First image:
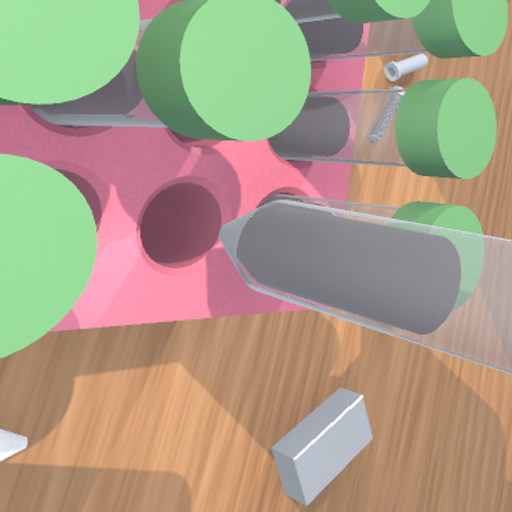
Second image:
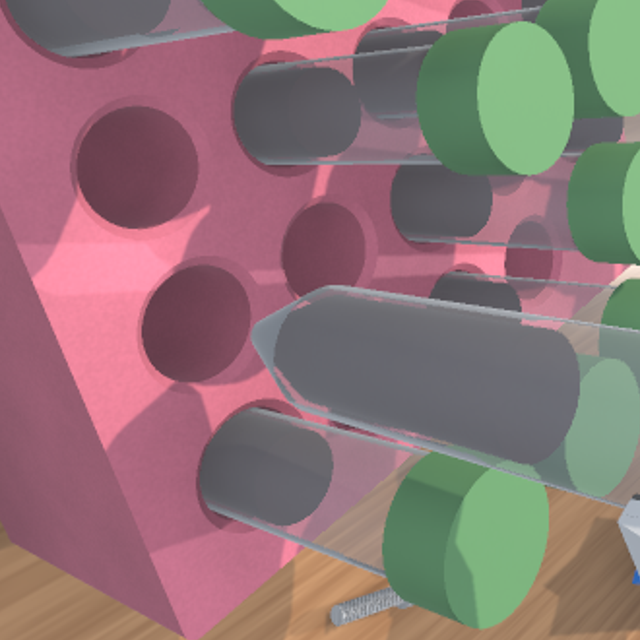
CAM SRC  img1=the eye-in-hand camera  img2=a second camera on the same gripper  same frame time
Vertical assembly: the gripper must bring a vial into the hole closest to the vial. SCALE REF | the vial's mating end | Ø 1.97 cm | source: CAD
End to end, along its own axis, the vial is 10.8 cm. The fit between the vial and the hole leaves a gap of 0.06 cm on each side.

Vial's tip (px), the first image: [228, 233]
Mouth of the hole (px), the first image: [186, 225]
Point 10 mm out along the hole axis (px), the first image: [210, 230]
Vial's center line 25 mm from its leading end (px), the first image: [300, 251]
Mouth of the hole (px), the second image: [204, 324]
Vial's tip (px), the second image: [264, 334]
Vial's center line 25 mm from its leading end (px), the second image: [360, 355]
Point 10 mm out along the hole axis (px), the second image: [237, 330]
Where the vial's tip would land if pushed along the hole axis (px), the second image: [204, 323]
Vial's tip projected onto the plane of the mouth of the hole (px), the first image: [186, 225]

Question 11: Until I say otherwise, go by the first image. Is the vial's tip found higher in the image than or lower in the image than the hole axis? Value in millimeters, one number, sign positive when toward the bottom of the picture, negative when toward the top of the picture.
0.1

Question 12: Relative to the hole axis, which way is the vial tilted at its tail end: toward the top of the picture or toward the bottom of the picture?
Down

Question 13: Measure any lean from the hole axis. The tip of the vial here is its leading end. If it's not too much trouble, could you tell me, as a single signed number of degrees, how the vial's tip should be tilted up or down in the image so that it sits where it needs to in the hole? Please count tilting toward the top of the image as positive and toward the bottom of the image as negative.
-2°
